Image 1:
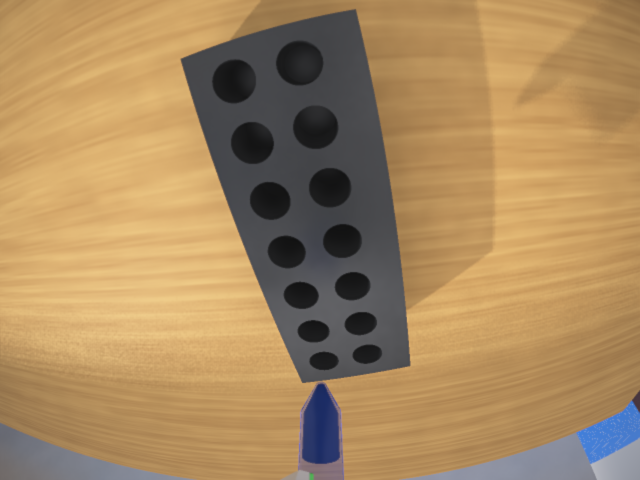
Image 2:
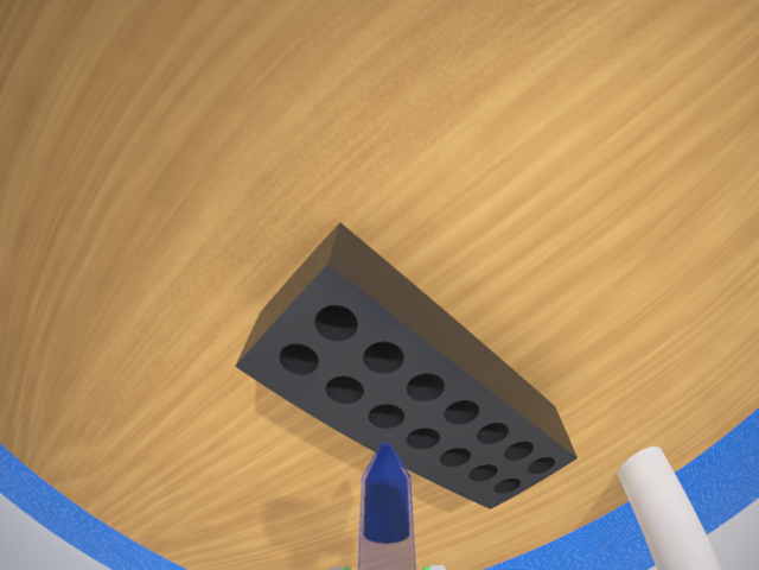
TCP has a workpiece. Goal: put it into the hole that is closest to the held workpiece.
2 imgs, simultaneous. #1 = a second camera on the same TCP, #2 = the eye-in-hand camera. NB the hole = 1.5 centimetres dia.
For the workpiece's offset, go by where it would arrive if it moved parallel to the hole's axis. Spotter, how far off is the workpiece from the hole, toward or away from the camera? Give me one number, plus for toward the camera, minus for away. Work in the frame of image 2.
-7.2 mm

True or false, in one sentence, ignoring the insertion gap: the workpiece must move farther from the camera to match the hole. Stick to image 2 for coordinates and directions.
False, it must not move farther from the camera.
